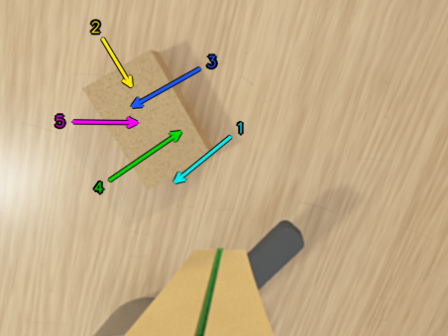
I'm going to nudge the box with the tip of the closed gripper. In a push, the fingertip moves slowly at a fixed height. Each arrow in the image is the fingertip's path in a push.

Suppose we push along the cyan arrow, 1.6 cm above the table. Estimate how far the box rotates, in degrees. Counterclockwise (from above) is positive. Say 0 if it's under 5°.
-36
